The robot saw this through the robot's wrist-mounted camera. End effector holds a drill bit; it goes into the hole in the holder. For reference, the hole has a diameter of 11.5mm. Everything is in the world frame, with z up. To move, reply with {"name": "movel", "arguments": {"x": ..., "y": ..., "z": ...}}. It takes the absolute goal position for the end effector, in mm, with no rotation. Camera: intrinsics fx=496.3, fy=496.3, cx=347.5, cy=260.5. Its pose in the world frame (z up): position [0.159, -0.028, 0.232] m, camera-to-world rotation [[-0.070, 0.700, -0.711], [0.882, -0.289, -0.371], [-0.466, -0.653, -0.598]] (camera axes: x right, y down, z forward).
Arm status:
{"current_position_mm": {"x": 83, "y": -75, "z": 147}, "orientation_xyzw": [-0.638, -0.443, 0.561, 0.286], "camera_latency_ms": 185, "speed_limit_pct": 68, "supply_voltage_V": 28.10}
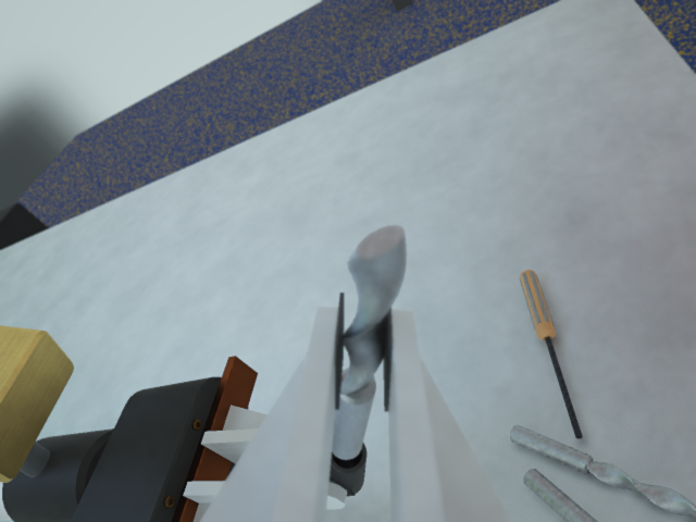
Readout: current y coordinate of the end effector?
-75 mm
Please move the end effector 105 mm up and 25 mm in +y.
{"name": "movel", "arguments": {"x": 83, "y": -50, "z": 252}}
